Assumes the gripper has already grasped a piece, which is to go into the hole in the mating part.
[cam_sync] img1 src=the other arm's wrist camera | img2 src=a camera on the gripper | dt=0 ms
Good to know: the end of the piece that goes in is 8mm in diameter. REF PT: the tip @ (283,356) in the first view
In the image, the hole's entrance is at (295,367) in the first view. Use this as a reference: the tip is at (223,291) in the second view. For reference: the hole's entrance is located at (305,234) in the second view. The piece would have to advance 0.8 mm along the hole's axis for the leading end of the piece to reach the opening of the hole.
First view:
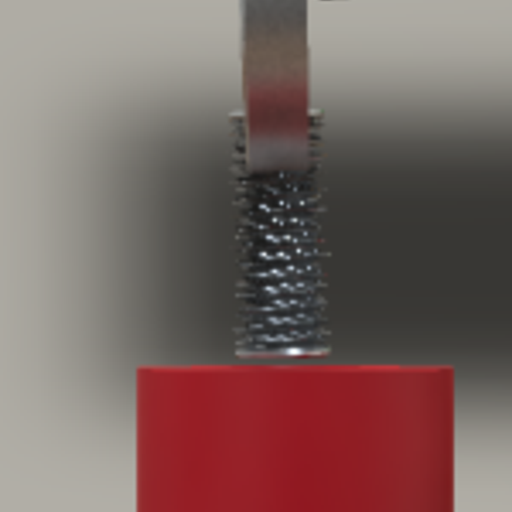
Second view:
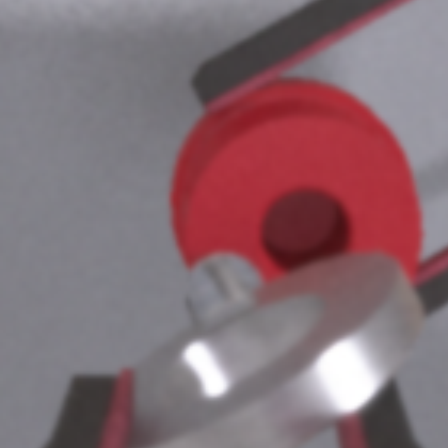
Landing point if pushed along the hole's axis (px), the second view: (223,289)
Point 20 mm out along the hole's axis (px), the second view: (322,278)
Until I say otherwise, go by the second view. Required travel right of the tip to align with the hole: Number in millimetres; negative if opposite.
8.1
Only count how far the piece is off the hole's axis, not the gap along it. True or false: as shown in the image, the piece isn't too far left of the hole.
False
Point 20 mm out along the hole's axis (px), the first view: (295,98)
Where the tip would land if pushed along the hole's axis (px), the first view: (283,365)
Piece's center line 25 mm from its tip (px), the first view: (274,39)
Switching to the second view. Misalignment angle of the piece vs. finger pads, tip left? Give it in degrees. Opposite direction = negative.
5.0
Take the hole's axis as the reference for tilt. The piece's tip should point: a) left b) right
b
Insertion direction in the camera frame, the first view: [0.00, 1.00, 0.04]
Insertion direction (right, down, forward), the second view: [-0.06, -0.19, 0.98]
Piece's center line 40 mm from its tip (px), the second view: (265,412)
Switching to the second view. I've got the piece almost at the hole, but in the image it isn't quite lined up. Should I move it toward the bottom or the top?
top
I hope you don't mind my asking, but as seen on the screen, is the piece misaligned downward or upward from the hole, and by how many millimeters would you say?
Downward, 5.4 mm
